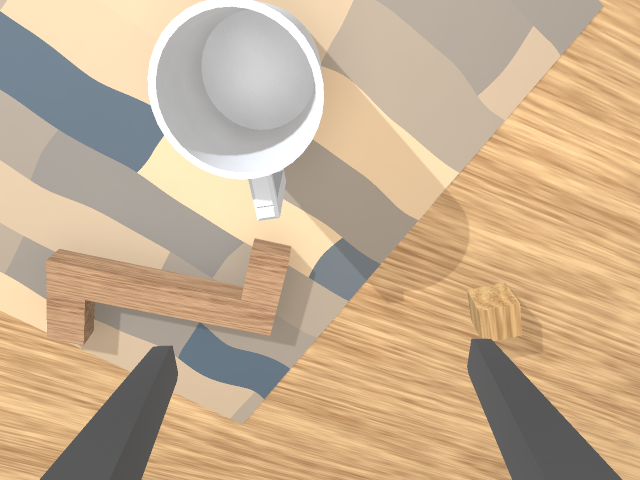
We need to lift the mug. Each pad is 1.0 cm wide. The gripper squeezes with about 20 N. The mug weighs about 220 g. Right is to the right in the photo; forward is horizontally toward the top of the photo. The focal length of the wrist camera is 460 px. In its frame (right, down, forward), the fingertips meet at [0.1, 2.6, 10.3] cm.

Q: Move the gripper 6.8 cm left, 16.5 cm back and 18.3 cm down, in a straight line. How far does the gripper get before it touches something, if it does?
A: All the way

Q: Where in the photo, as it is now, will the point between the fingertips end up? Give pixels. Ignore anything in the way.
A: [225, 367]

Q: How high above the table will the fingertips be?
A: 3.8 cm

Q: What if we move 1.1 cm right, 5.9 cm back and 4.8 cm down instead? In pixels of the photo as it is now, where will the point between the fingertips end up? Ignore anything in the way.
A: [349, 393]

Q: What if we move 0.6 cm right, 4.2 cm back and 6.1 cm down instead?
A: [336, 335]

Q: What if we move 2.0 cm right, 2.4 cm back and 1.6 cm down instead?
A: [391, 385]

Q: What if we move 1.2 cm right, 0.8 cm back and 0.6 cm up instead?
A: [378, 399]
